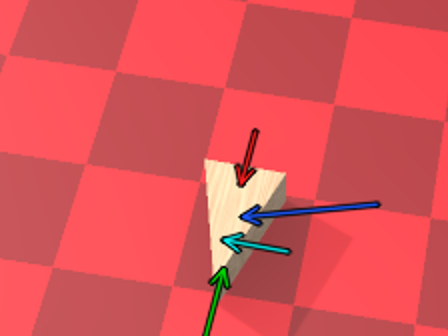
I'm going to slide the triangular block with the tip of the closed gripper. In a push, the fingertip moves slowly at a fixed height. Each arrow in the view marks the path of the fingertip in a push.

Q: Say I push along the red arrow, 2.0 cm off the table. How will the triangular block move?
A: It slides along with almost no turn.
